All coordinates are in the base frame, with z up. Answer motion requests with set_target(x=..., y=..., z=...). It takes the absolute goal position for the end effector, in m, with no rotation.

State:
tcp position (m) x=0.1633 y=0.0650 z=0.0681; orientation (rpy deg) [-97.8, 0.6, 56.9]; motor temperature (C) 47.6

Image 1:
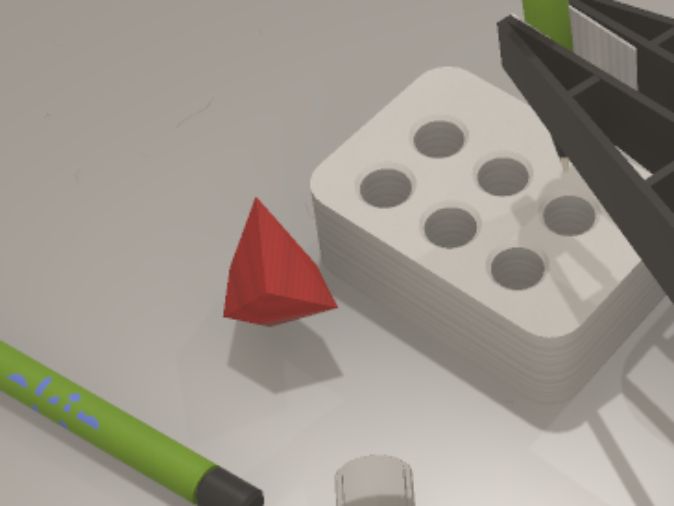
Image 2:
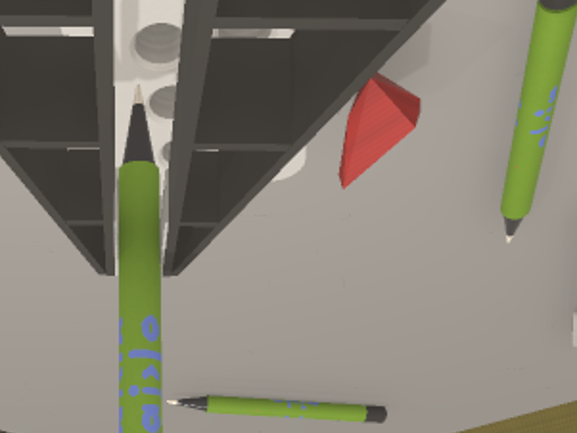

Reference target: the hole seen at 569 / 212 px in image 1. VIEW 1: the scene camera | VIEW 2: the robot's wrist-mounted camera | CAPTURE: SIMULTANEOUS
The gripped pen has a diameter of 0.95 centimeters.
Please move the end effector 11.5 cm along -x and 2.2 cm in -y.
set_target(x=0.0483, y=0.0430, z=0.0681)
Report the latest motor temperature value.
47.6 C
